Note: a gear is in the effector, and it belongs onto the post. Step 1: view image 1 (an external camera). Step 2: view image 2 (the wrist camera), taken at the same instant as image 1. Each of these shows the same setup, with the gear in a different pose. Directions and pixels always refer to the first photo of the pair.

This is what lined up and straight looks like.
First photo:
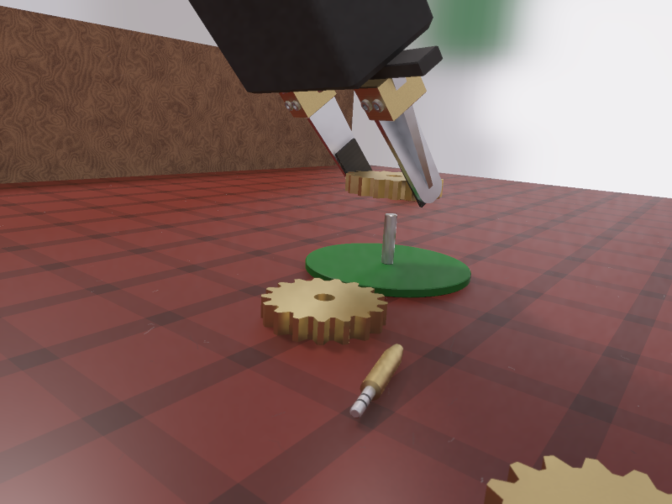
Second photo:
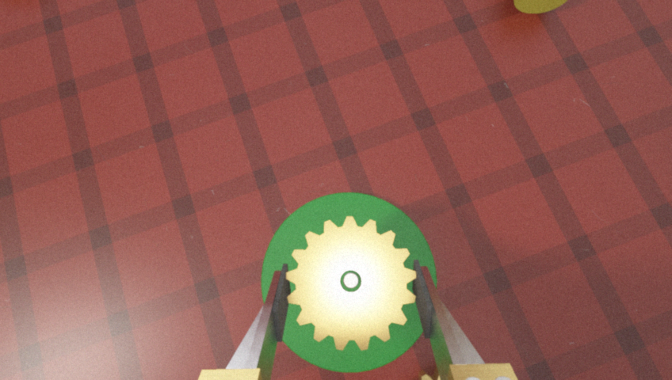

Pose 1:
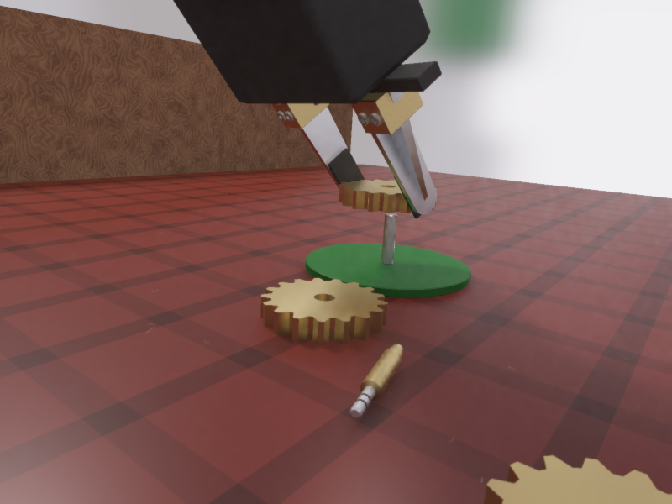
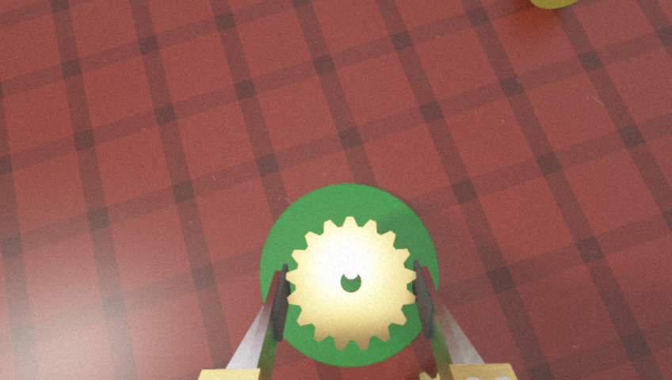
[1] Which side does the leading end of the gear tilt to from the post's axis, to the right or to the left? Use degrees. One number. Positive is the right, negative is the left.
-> 1

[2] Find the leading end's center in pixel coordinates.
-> (386, 203)

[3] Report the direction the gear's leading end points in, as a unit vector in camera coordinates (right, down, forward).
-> [-0.04, 0.96, 0.28]

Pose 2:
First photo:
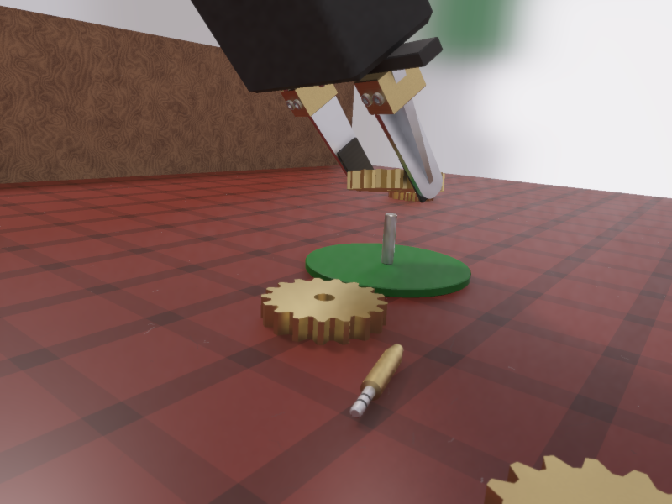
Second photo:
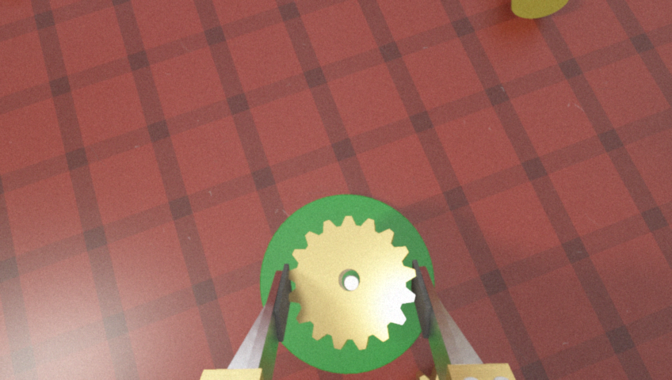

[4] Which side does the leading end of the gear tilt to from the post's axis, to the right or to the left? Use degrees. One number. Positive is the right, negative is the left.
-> 3

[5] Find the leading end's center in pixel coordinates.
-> (394, 190)

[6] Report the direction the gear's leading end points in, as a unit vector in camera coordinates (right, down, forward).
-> [-0.03, 1.00, 0.08]

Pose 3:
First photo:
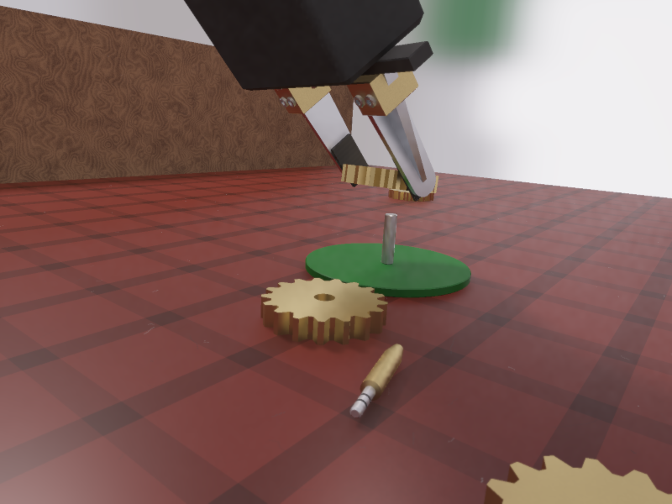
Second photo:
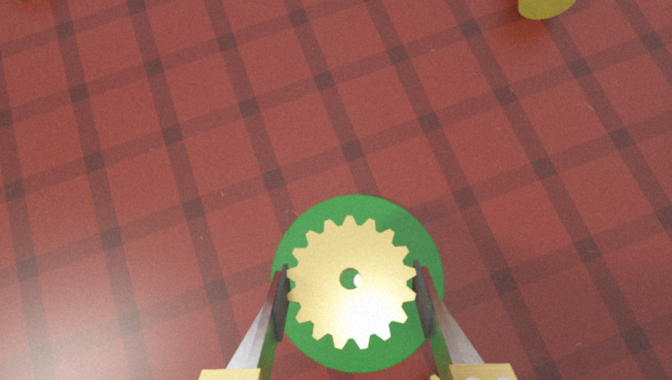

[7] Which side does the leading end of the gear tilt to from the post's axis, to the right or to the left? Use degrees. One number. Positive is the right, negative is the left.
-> -3

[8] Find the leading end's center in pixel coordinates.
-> (388, 187)

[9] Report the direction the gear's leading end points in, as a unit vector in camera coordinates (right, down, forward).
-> [-0.12, 0.98, 0.17]
